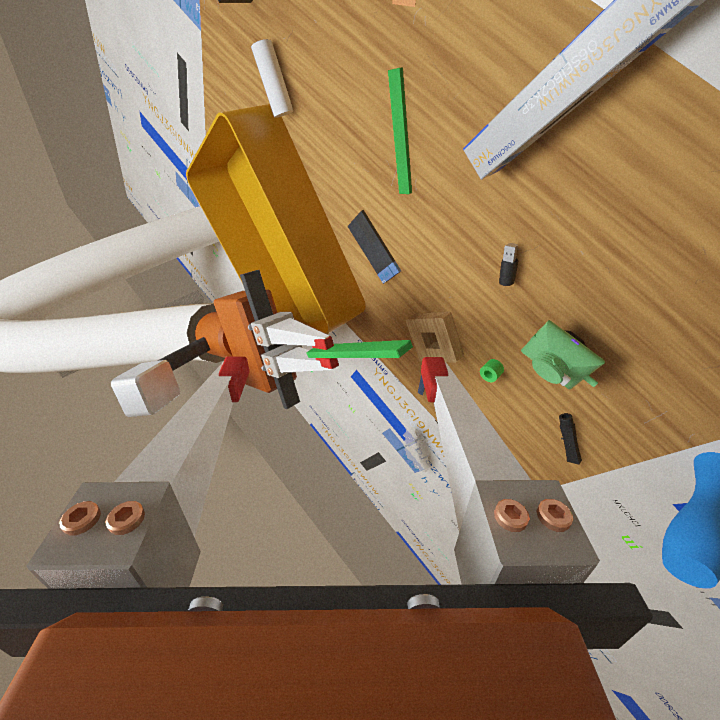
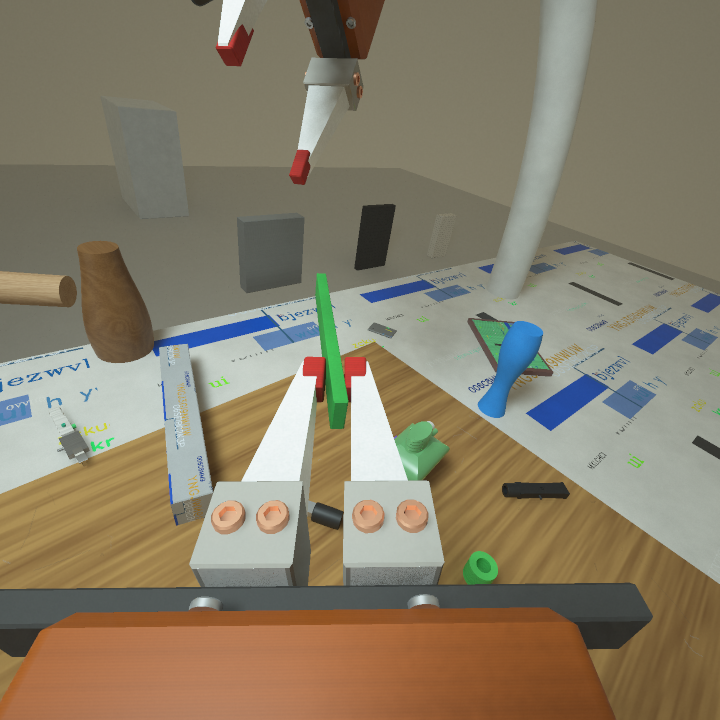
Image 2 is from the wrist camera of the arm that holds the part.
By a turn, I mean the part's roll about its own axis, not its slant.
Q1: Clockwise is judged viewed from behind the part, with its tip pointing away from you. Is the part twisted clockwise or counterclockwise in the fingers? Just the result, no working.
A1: Clockwise
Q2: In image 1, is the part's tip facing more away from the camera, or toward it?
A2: Toward
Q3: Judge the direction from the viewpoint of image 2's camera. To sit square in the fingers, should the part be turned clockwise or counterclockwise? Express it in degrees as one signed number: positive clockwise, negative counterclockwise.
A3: -7
